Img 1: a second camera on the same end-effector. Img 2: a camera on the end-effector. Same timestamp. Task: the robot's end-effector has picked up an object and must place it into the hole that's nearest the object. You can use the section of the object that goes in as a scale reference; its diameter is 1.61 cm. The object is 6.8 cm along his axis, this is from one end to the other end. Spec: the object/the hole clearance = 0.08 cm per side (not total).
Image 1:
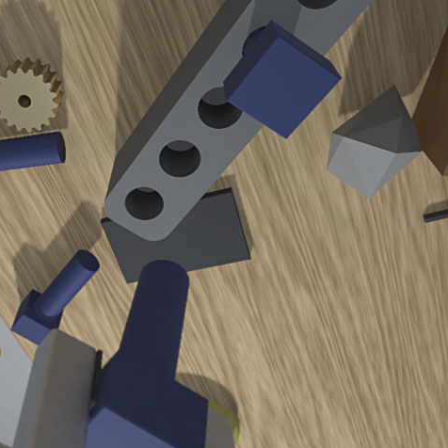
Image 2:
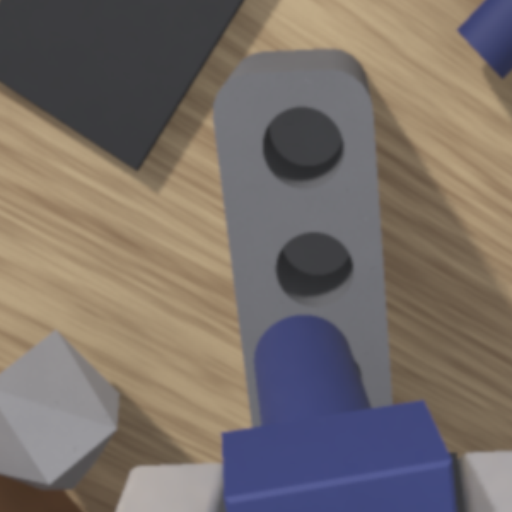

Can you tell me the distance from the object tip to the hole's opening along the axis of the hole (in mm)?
75.1
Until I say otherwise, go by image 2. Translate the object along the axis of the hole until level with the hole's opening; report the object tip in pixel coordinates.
(313,242)
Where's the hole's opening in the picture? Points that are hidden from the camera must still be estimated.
(314,270)
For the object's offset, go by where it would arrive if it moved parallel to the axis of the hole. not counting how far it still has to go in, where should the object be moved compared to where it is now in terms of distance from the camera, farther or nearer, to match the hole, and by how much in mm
farther, 6.4 mm
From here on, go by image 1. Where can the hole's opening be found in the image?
(179,159)
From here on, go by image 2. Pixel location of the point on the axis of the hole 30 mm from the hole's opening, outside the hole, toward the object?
(311,311)
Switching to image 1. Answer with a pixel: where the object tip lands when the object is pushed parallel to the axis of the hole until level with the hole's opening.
(170,169)
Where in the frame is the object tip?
(164,280)
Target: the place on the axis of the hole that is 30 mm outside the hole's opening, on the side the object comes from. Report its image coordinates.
(178,195)
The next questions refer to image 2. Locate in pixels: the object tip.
(303,361)
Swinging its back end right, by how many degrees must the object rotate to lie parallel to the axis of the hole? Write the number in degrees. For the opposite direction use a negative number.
-6
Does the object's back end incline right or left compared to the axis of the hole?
right
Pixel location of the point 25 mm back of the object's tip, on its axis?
(317,421)
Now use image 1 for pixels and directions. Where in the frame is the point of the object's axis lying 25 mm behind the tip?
(153,331)
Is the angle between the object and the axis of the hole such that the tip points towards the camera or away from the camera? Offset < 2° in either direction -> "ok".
away
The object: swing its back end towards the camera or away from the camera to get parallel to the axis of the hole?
away
